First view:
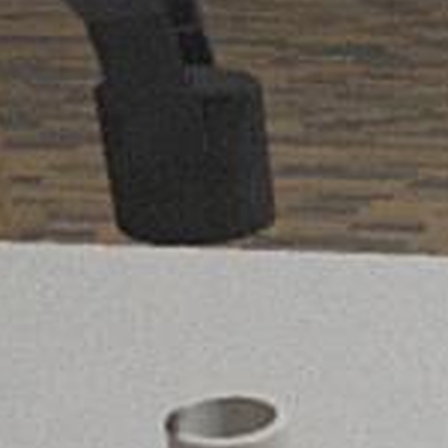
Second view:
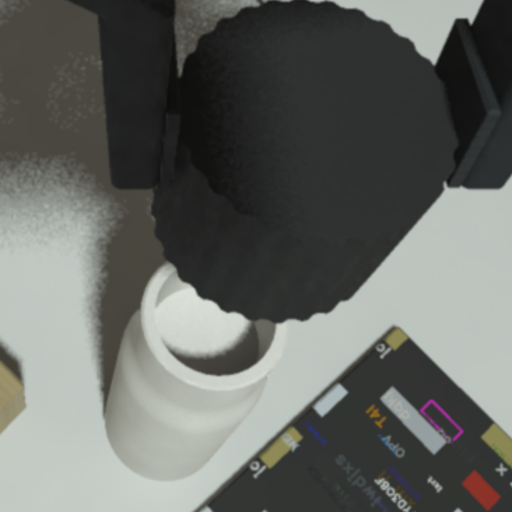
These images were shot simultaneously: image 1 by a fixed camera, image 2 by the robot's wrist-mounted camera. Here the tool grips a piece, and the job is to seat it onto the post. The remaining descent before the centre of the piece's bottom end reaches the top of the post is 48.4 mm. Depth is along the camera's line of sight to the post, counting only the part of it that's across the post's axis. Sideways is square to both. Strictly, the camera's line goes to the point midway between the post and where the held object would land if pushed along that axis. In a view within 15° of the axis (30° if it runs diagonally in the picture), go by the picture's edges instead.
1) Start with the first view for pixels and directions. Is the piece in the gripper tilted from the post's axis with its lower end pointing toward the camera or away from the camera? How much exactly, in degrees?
0.1° toward
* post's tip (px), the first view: [226, 417]
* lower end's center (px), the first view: [197, 220]
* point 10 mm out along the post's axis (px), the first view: [221, 378]
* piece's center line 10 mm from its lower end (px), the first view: [190, 176]
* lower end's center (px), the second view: [266, 211]
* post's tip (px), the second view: [215, 315]
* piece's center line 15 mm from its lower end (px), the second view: [289, 166]
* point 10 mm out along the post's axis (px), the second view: [224, 298]
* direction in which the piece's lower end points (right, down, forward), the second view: [-0.04, 0.47, 0.88]
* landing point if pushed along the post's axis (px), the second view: [215, 314]
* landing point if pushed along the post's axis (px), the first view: [225, 417]
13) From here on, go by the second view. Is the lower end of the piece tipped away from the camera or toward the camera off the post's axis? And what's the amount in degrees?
0.0°
